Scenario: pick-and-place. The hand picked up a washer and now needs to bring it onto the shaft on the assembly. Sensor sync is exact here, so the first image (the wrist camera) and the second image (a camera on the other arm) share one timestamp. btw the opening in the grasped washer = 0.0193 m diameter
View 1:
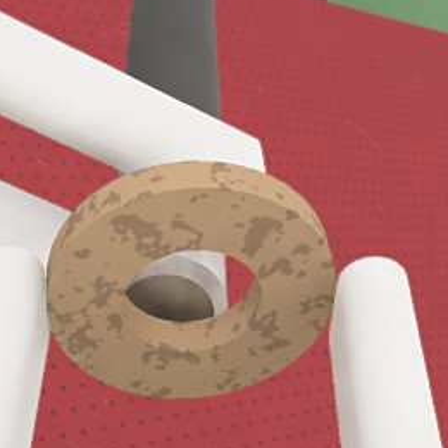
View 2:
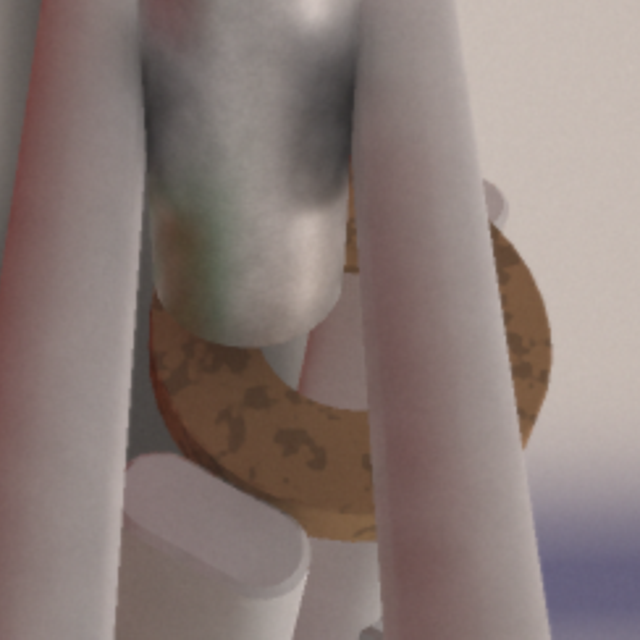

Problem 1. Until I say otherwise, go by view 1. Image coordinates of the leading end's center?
(188, 273)
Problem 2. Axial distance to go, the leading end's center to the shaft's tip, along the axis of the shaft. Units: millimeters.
3.3 mm
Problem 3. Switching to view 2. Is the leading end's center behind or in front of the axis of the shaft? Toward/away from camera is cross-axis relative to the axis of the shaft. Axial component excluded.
In front
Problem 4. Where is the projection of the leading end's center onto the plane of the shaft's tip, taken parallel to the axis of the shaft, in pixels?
(352, 299)
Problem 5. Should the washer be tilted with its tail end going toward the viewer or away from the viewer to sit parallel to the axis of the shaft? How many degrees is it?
8° toward
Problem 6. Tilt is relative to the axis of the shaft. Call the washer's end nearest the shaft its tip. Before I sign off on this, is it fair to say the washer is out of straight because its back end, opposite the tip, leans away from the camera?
Yes
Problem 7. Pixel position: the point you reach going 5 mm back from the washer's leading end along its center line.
(346, 347)
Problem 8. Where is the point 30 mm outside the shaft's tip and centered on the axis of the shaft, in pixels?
(248, 462)
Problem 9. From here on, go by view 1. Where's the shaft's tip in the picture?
(165, 313)
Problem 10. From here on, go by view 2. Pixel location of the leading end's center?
(351, 321)
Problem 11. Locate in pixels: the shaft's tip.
(248, 284)
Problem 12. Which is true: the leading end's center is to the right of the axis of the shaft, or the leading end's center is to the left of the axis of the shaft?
Right
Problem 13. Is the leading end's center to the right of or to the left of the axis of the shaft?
Right
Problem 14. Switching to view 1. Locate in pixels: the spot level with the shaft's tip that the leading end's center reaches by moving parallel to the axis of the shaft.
(188, 260)
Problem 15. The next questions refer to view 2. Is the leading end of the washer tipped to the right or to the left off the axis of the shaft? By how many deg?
4° right
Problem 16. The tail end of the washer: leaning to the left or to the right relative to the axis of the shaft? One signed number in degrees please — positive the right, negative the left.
-4
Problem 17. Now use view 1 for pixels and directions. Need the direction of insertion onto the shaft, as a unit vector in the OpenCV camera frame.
[0.01, -0.59, 0.81]
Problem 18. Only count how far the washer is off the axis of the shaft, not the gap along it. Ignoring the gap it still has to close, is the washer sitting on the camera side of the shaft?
Yes
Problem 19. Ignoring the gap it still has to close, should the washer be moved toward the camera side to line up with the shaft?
No
